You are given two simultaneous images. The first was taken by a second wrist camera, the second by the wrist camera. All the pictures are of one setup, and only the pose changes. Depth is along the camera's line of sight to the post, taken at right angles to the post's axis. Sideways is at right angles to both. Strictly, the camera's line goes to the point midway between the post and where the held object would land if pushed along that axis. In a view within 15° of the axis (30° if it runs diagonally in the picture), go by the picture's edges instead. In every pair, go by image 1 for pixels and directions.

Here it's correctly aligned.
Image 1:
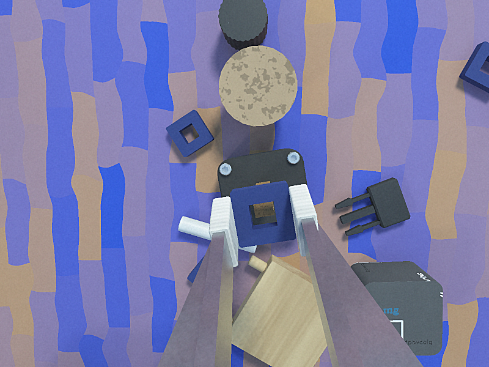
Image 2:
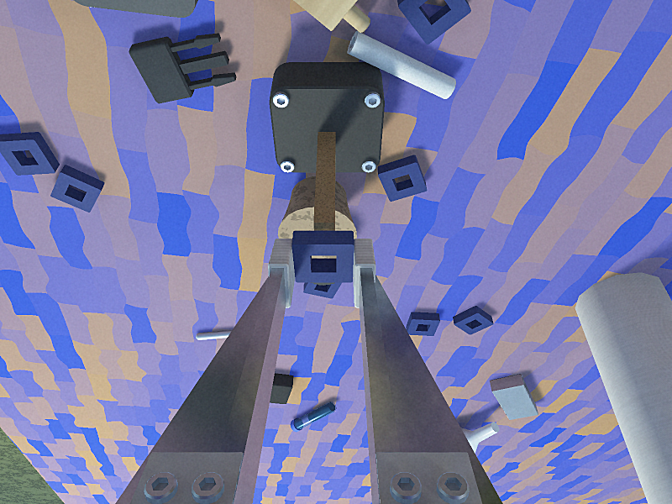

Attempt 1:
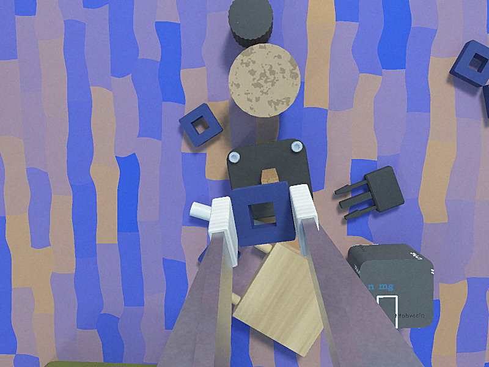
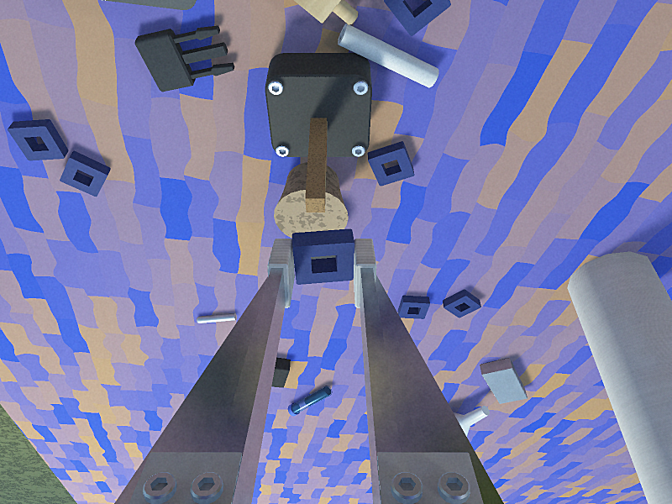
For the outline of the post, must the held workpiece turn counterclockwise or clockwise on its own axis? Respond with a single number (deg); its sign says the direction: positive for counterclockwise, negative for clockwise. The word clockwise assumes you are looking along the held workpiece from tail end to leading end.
0
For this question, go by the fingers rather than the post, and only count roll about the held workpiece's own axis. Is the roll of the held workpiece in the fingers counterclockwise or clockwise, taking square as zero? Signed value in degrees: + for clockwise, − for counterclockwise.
0
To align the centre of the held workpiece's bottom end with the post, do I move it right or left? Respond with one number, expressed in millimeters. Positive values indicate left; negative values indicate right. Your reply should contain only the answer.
-2.9
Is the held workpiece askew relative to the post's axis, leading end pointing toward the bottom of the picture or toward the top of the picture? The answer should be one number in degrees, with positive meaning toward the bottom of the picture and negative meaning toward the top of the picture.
0
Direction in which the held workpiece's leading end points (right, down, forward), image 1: [0.15, -0.12, 0.98]

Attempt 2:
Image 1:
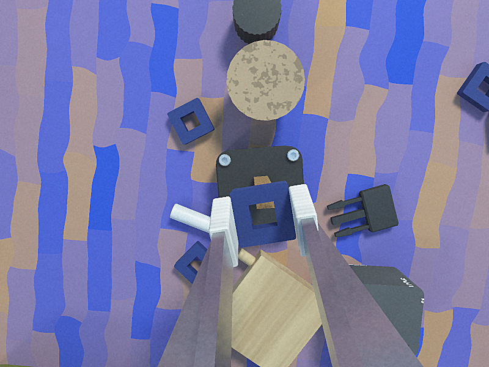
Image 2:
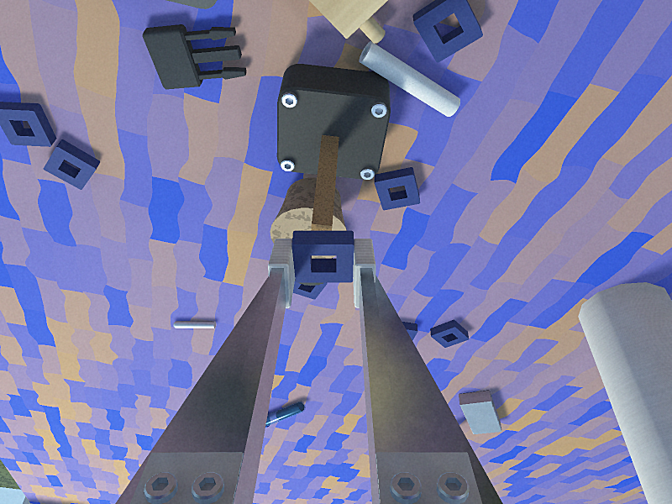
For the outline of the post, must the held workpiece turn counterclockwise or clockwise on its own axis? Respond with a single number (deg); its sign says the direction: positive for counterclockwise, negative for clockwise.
-6
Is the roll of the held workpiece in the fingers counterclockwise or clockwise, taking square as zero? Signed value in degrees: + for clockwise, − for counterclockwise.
0
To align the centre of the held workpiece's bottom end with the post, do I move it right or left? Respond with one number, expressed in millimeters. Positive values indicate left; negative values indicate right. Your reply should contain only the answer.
-1.4
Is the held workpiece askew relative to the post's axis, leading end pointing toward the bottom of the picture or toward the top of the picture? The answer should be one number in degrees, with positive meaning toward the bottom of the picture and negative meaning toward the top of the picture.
0
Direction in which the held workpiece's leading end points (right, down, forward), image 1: [0.05, -0.12, 0.99]

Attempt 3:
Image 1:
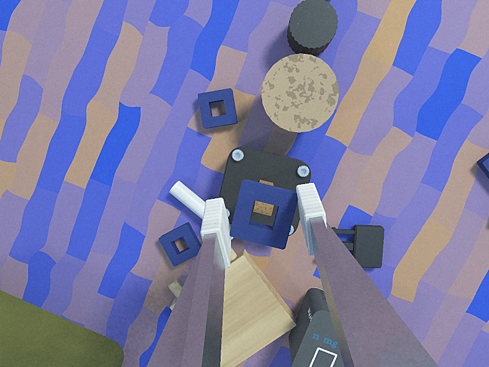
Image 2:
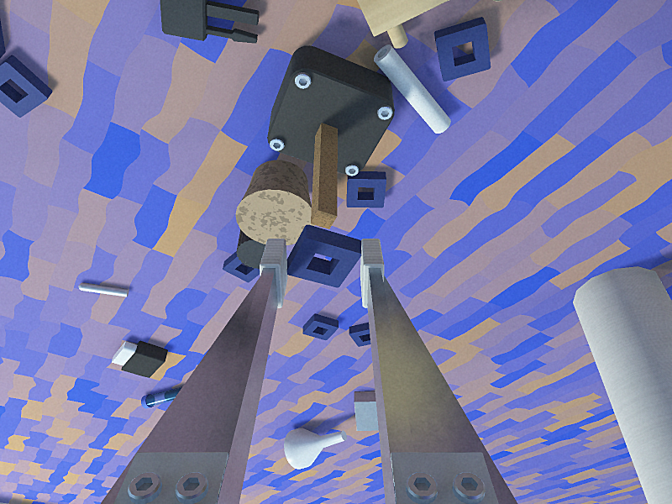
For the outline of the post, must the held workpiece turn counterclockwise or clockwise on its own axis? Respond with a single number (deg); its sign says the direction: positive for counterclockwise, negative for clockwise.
0
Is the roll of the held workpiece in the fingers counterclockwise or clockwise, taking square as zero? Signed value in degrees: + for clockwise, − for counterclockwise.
23
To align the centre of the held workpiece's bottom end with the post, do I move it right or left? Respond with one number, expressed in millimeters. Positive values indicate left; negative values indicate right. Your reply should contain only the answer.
-0.1
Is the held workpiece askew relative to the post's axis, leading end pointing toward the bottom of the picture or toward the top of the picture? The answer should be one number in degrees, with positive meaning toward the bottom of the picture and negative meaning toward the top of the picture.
0
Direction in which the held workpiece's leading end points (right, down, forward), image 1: [0.05, -0.12, 0.99]

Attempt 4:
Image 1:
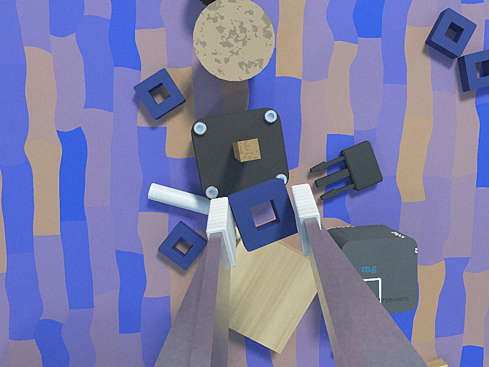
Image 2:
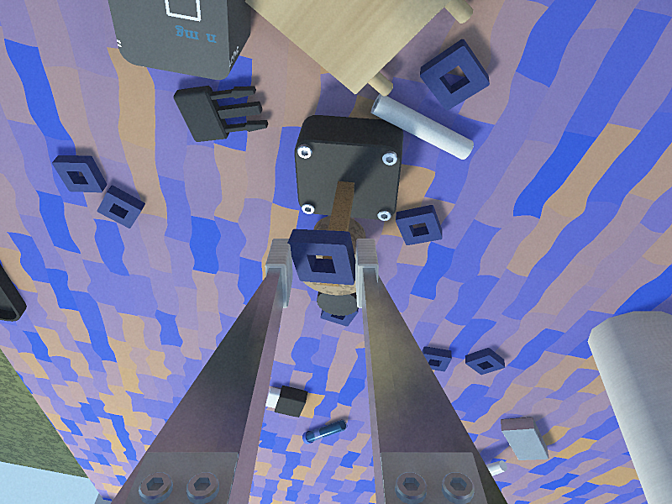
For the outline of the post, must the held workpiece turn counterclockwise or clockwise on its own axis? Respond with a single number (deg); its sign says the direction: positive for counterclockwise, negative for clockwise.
-10
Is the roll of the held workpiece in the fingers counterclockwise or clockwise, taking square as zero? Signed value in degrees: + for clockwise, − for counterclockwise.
-10
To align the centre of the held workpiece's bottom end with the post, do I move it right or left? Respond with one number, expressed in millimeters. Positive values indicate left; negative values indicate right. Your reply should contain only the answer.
4.2
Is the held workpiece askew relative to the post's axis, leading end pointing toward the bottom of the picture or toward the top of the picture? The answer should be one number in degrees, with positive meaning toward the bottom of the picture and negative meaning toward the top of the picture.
1
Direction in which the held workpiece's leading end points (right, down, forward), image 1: [-0.17, -0.08, 0.98]

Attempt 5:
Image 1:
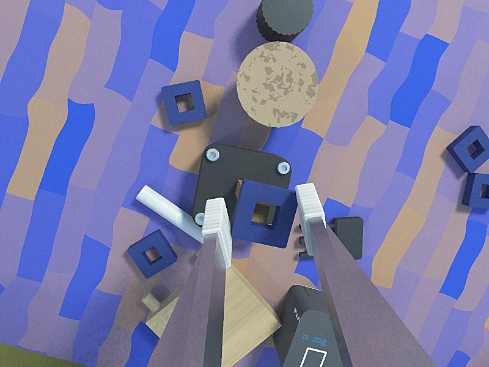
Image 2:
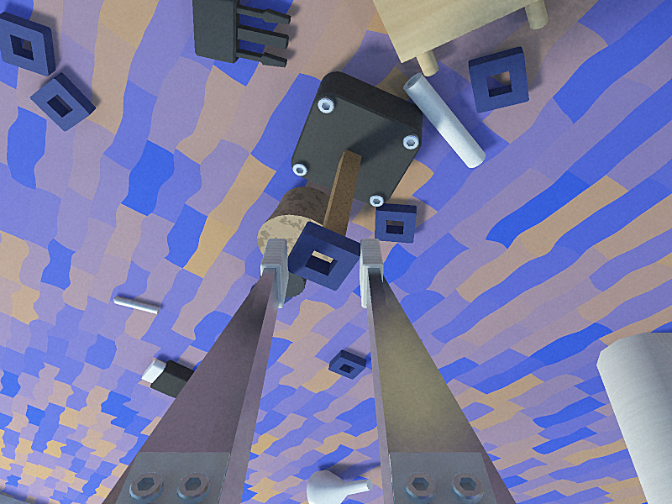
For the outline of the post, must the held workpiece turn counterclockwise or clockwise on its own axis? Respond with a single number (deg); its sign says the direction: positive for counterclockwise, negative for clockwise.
3
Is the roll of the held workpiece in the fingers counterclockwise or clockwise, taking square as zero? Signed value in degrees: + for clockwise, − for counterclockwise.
24
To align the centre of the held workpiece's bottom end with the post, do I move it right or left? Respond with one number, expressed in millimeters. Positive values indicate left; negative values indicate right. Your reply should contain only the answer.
2.2
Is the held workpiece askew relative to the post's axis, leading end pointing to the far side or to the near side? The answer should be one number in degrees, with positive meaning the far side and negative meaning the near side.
0
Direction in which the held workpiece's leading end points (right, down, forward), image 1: [-0.10, -0.17, 0.98]
